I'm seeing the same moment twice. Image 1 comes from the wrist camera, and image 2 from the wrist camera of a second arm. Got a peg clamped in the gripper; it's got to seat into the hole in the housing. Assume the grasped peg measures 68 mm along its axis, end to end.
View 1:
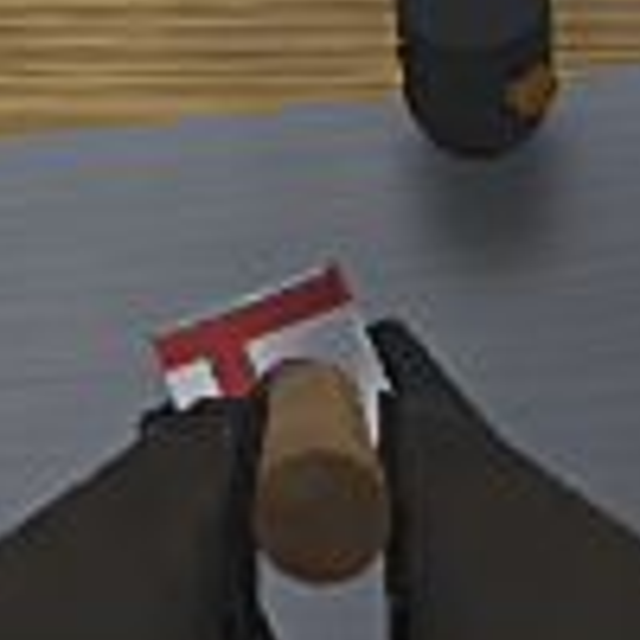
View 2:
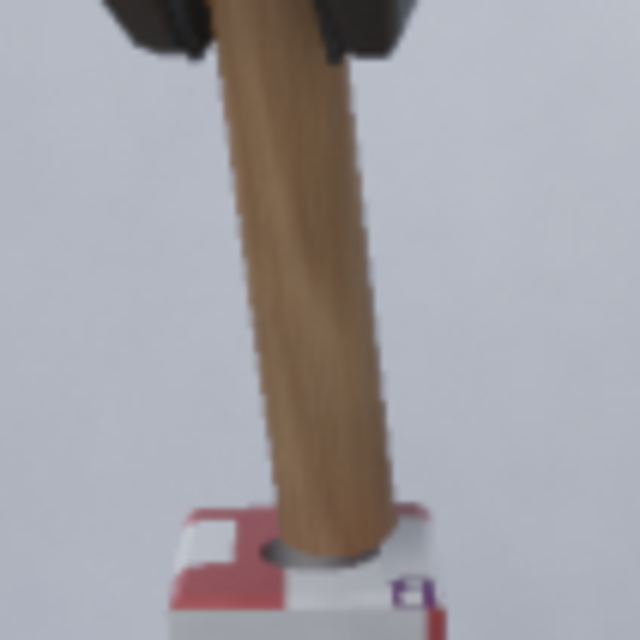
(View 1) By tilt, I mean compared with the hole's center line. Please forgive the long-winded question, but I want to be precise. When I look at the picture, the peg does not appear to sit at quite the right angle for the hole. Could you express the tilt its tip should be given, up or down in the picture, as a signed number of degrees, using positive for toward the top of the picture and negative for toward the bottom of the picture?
-15°
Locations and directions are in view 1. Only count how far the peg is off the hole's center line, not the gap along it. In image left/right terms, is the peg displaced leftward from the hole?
No
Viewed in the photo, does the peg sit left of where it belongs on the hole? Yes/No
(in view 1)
No
